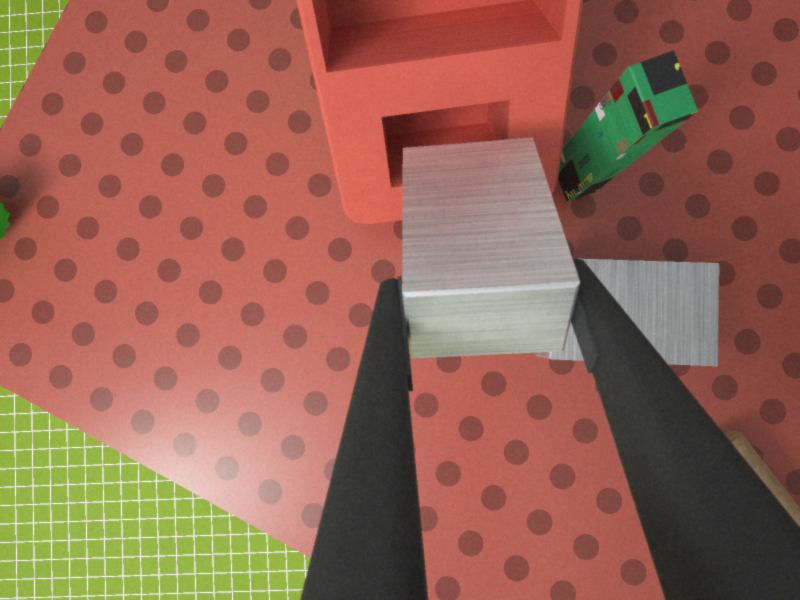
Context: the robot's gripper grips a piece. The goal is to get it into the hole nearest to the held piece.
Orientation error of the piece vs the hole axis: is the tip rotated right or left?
Right

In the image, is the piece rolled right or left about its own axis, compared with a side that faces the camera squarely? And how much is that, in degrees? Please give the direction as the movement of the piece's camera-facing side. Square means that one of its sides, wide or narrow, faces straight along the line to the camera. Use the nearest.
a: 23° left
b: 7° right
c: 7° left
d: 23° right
b

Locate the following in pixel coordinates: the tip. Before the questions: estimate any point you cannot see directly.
[466, 175]

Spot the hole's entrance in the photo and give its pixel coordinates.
[446, 146]

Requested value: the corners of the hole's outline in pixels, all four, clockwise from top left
[381, 117], [510, 99], [505, 173], [390, 187]

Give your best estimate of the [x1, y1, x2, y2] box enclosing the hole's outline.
[381, 99, 510, 187]

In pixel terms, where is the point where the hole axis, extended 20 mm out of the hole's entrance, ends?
[453, 174]

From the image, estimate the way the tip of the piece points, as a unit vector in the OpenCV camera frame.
[0.01, -0.73, 0.68]

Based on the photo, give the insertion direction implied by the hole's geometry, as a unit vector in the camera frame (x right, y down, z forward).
[-0.05, -0.73, 0.68]

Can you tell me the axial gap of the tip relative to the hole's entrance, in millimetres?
22.5 mm

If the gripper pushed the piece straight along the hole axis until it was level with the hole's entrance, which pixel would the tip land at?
[458, 144]

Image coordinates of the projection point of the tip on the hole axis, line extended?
[454, 177]
